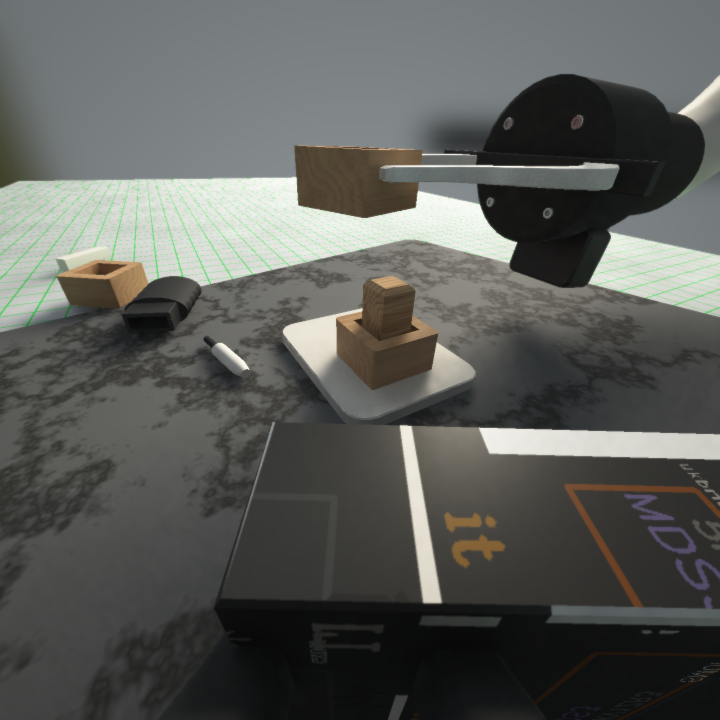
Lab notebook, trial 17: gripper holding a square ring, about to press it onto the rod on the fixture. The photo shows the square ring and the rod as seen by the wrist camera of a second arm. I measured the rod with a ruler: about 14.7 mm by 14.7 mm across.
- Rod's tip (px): (389, 282)
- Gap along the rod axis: 25.1 mm
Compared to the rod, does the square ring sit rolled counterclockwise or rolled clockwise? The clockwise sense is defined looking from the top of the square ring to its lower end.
Counterclockwise
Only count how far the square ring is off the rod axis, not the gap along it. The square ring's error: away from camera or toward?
Away from the camera.
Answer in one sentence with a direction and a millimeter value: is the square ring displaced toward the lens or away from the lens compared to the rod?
It is displaced 8.1 mm away from the lens.
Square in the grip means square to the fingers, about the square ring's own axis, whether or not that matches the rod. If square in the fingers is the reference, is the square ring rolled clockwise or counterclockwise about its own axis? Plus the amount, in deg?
20° counterclockwise
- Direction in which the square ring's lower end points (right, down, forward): [-0.03, 0.83, 0.55]
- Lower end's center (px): (358, 206)
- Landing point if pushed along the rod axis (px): (356, 273)
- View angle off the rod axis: 70°
